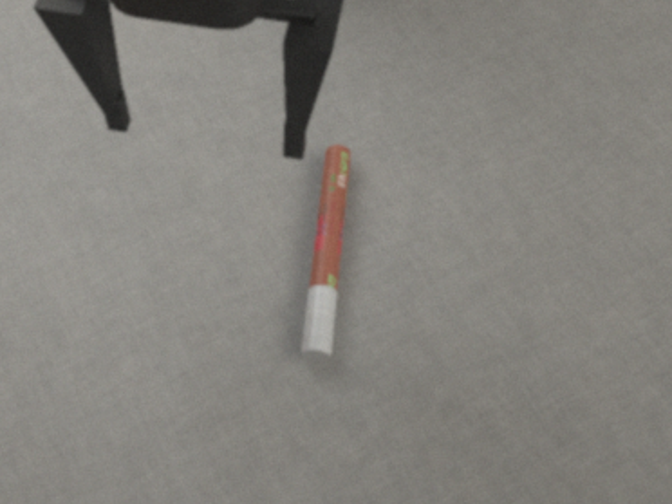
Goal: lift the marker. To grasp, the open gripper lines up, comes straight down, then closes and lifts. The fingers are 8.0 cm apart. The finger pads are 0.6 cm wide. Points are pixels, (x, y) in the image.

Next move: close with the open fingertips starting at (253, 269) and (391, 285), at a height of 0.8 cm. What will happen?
It's held firmly, and lifts cleanly.
